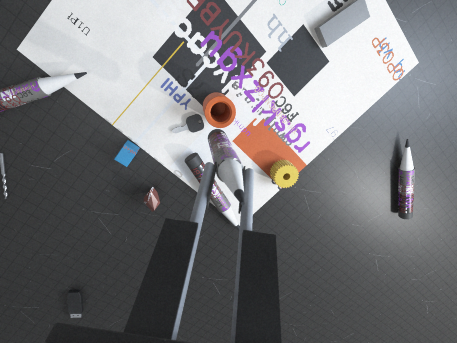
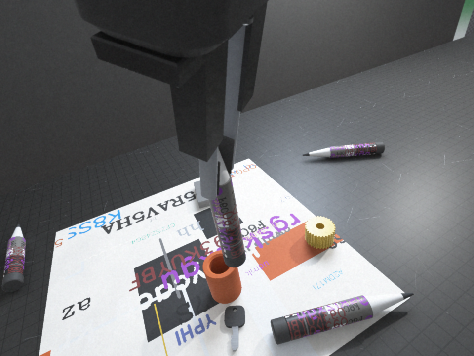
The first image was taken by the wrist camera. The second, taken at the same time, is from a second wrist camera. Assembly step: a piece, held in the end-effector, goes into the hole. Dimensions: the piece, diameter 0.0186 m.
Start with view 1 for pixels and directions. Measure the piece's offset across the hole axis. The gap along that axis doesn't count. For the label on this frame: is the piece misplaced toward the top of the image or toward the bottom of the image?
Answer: Bottom

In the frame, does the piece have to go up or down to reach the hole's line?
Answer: It has to go up in the frame.

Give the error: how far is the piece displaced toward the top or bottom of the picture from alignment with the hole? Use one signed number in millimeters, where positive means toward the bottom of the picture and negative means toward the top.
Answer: +20.8 mm

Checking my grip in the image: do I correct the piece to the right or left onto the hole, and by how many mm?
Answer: Right, 5.8 mm

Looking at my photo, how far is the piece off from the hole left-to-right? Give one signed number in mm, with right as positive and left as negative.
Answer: -5.8 mm
